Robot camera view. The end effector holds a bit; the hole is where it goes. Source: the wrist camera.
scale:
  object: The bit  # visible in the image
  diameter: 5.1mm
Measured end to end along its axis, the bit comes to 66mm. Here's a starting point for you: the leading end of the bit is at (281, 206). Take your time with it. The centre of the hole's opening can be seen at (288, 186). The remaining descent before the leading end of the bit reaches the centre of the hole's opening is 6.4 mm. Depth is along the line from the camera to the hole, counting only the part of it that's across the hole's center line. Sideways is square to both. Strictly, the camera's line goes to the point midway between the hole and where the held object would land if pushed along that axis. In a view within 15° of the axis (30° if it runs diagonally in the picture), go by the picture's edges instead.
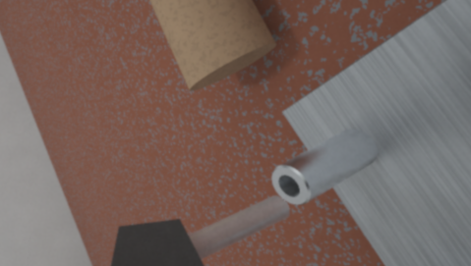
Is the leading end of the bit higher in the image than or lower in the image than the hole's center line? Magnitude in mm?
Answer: 3 mm lower

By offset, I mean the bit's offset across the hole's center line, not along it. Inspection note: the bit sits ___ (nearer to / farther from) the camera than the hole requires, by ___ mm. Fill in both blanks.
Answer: Nearer to, 2 mm

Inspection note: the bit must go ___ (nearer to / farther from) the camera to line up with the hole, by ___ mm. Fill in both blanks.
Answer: Farther from, 2 mm

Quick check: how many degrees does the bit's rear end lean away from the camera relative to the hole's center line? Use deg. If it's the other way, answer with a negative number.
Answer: 2

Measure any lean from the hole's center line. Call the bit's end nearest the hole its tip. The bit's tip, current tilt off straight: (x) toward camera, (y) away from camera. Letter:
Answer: x

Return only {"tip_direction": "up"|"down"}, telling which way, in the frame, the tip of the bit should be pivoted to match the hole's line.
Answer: {"tip_direction": "up"}
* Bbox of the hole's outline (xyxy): [278, 174, 299, 197]
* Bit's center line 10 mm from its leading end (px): (242, 224)
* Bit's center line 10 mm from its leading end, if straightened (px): (245, 227)
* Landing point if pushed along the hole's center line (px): (303, 193)
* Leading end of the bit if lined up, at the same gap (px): (267, 198)
